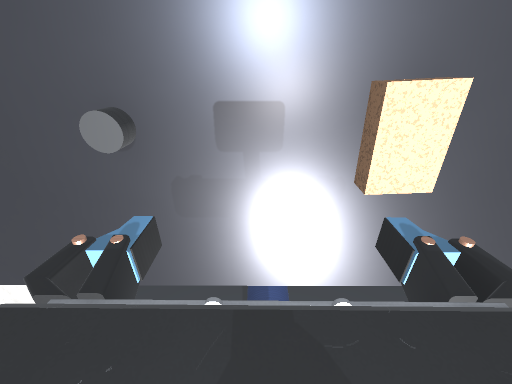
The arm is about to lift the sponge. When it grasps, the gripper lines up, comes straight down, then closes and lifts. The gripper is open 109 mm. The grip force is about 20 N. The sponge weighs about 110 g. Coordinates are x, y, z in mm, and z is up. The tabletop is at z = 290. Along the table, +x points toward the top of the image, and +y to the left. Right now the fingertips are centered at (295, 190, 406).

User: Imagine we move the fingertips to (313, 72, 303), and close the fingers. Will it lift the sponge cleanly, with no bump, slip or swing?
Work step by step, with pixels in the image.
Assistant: Open fingertips: (338, 140) and (466, 140)
Their height above the table: 13 mm
Way in: clear.
The fingers overlap it by 13 mm from their tips.
Width at the pads: 59 mm
Once gripped, the pads press on it head-on.
Weight: about 110 g
Center of mass: (403, 139), 1 mm horizontally from the middle of where it's gripped
The pads can hold that.
Answer: Yes.
